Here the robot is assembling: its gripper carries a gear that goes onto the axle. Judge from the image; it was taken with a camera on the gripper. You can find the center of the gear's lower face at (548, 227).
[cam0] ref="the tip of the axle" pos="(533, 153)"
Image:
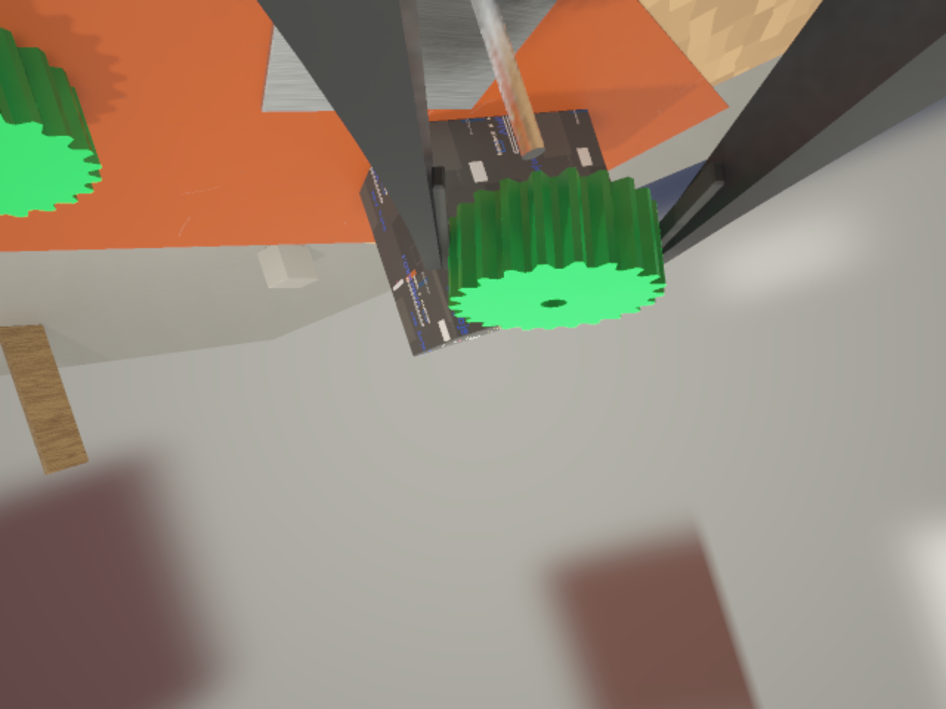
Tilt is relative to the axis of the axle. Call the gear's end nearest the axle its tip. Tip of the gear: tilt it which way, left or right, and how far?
13° to the left
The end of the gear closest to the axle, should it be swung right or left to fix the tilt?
It should be swung left.
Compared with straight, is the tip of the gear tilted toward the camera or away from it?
The tip is tilted 16° away from the camera.
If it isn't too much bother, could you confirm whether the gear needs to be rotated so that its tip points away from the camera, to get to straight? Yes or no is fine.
No
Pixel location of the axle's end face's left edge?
(522, 158)
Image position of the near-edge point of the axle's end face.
(532, 149)
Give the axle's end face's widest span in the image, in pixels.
25
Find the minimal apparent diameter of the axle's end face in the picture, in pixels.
8
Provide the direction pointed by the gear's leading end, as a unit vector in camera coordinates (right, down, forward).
[-0.03, -0.98, 0.20]
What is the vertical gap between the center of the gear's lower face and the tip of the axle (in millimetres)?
19.1
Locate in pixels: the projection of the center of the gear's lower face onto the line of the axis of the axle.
(556, 225)
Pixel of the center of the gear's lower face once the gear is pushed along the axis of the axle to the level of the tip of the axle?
(525, 156)
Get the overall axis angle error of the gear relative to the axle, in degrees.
20
